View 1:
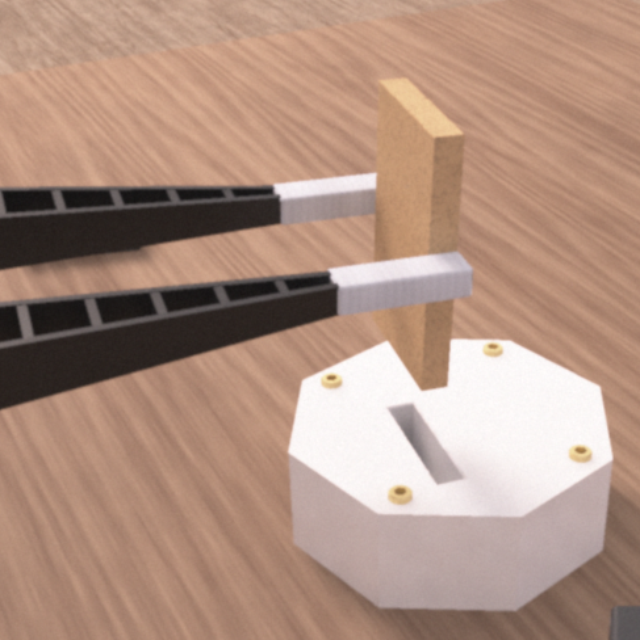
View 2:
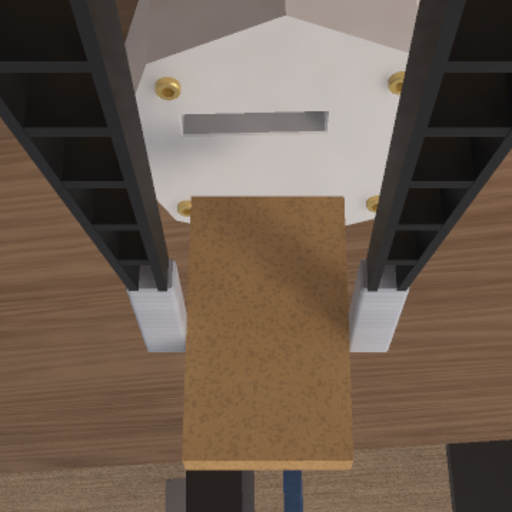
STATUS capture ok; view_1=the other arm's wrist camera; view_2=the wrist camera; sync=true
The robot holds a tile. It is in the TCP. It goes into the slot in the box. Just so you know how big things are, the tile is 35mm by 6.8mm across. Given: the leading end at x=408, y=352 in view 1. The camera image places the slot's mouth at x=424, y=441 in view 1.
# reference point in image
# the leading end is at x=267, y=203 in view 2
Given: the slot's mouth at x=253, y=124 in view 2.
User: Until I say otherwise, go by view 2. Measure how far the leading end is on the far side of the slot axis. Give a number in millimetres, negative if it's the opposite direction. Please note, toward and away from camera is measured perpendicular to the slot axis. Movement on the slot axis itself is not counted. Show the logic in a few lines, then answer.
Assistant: View 2: leading end at x=267, y=203, slot at x=253, y=124
View 1: leading end at x=408, y=352, slot at x=424, y=441
Let g be the gap along the axis, d the offset away from view 2's camera, and s the offset to the right in view 2
s ≈ 2.8 mm
In view 2 it looks 17.6 mm out along the axis: 0.77 g + 0.64 d - 0.01 s = 17.6
In view 1 it looks -4.2 mm across the axis (right is positive): 0.93 d - 0.37 s = -4.2
Solving: g = 25.7 mm, d = -3.4 mm
Final answer: -3.4

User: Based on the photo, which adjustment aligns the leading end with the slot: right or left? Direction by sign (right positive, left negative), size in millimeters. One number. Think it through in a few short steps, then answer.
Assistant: Leading end at x=267, y=203, slot at x=253, y=124
Gap along the axis ≈ 25.7 mm
Pushed straight in, it lands at x=265, y=114
Its miss has a component of 11.3 px right
Scale that way ≈ 4.07 px/mm
Offset = 11.3 / 4.07 = 2.8 mm
Final answer: -2.8

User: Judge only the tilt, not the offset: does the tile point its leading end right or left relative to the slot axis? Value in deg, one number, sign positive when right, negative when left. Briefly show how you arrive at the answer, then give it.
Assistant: Leading end at x=267, y=203
50 mm back along its center line: x=267, y=405
If it were straight, that would be at x=273, y=403
The difference has a component of 6.0 px left
At about 4.71 px/mm, that's 6.0 / 4.71 = 1.3 mm
Its tail end leans asin(1.3 / 50) = 1° that way, so its leading end points right
Final answer: 1

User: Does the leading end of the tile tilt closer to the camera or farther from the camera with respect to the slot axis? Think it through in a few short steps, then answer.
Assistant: Leading end at x=267, y=203
50 mm back along its center line: x=267, y=405
If it were straight, that would be at x=273, y=403
The difference has a component of 2.3 px farther from the camera
At about 1.67 px/mm, that's 2.3 / 1.67 = 1.4 mm
Its tail end leans asin(1.4 / 50) = 2° that way, so its leading end points closer to the camera
Final answer: closer

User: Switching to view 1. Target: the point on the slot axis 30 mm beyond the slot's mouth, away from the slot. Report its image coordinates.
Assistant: x=425, y=339

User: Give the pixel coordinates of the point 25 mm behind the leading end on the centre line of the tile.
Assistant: x=412, y=261

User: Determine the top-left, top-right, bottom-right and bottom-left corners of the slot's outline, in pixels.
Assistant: x=387, y=407, x=413, y=402, x=465, y=477, x=437, y=483

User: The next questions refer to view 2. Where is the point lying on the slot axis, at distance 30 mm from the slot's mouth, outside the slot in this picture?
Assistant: x=256, y=228

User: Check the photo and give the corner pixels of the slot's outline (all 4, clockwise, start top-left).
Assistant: x=180, y=115, x=326, y=112, x=324, y=132, x=183, y=135

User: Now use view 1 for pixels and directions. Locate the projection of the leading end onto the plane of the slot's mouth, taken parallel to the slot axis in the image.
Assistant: x=408, y=437

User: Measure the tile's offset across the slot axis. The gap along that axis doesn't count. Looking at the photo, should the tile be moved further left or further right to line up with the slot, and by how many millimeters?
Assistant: Further right, 4.2 mm

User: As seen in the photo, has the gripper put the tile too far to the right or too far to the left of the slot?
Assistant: It has put it too far to the left.
